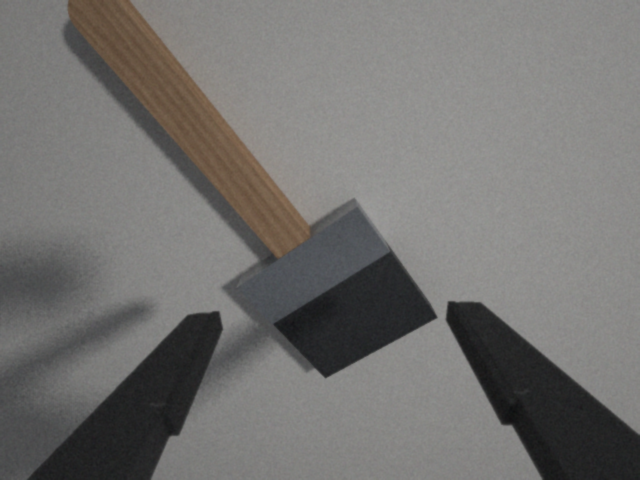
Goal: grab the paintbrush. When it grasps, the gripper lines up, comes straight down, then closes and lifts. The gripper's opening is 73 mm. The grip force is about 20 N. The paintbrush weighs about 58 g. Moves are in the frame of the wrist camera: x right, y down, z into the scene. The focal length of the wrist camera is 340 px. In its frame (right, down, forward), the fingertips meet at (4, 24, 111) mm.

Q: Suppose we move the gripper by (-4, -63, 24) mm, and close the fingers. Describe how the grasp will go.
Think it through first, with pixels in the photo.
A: Open fingertips: (228, 146) and (412, 136)
Their height above the table: 10 mm
Way in: a finger hits the paintbrush at (224, 138).
Answer: A finger hits the paintbrush on the way in.

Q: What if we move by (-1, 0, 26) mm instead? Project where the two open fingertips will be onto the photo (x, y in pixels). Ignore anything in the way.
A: (237, 304) and (418, 296)

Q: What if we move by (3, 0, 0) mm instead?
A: (229, 319) and (454, 310)

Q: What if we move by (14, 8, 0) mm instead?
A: (265, 343) and (490, 334)

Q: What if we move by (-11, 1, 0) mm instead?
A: (187, 321) and (411, 312)
